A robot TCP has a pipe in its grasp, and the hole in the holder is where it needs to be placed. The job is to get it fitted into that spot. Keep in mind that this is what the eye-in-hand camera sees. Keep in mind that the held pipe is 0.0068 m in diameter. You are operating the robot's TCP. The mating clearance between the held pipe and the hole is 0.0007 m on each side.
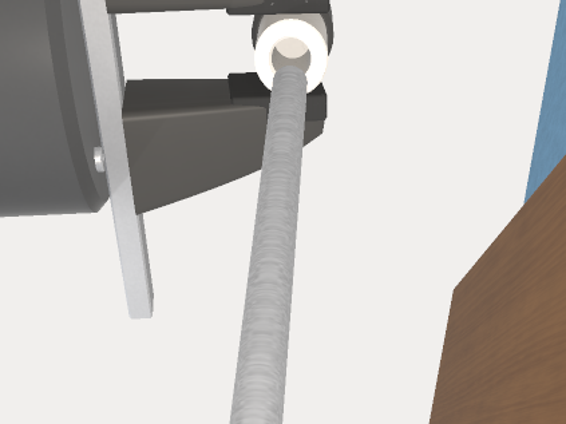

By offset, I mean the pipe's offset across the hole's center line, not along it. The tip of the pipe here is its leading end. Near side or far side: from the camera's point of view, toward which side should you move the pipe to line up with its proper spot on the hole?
Near side
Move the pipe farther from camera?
No
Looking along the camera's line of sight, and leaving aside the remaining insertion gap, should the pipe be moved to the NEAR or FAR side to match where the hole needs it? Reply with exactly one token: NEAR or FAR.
NEAR
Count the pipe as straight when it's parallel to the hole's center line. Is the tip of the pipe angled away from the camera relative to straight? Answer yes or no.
no
